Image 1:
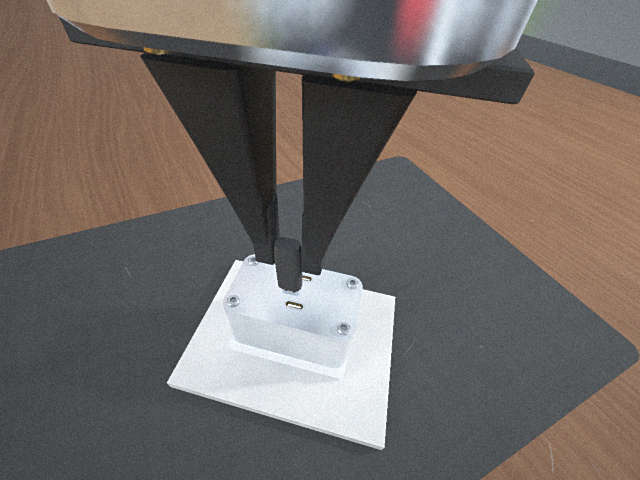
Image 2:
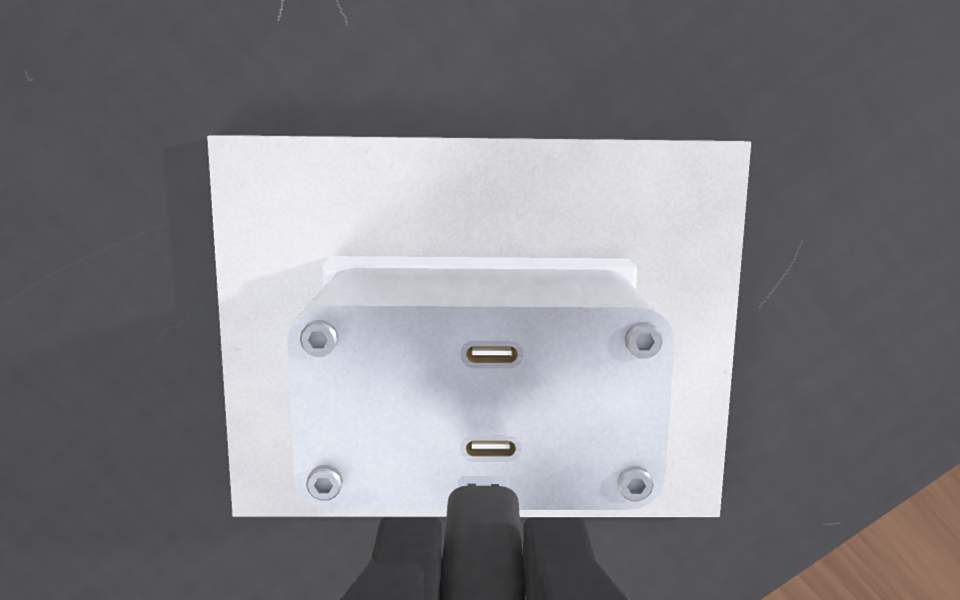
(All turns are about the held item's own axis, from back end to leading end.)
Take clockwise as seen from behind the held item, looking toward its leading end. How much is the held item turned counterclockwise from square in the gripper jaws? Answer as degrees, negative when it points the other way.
0.0
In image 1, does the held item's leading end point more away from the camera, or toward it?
away
